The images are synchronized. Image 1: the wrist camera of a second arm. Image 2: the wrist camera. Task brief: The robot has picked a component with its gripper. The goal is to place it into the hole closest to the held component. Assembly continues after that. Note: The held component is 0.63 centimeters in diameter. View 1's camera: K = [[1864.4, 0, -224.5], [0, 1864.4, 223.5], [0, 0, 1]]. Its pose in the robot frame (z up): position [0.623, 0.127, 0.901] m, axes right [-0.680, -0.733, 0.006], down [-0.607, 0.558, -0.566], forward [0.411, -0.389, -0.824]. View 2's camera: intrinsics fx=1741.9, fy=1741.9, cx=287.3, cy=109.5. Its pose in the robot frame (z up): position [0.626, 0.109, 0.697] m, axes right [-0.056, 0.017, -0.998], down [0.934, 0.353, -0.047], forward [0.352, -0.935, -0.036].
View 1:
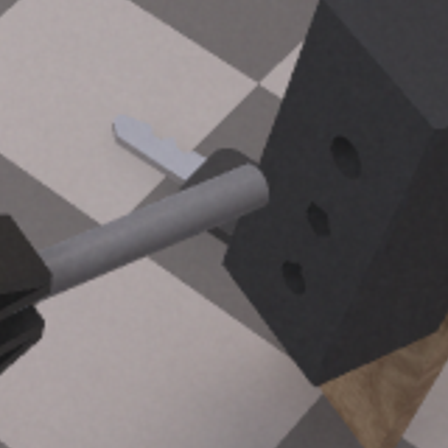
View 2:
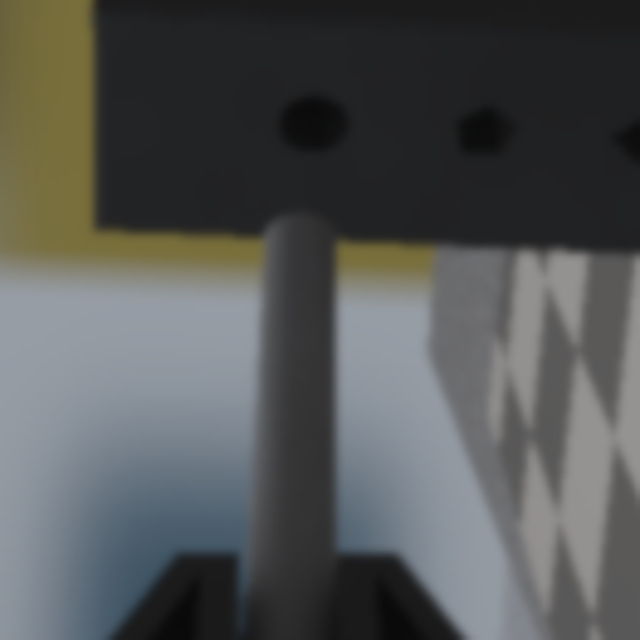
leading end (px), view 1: [255, 185]
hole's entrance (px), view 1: [345, 157]
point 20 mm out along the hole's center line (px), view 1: [227, 207]
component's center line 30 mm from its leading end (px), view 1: [72, 262]
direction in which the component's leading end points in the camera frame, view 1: [0.89, -0.35, 0.28]
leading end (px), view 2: [300, 241]
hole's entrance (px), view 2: [313, 124]
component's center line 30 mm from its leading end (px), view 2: [293, 518]
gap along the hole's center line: 15 mm
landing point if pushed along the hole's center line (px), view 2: [300, 132]
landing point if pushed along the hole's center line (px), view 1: [343, 147]
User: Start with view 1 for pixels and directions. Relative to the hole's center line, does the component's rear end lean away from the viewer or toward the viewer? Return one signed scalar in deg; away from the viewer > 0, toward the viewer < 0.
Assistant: -1.6
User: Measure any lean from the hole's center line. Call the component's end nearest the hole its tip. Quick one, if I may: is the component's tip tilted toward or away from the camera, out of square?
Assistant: Away
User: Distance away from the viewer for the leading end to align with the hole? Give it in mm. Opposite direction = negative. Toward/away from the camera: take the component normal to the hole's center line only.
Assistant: +1
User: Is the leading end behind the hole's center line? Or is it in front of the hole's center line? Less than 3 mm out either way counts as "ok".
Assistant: ok
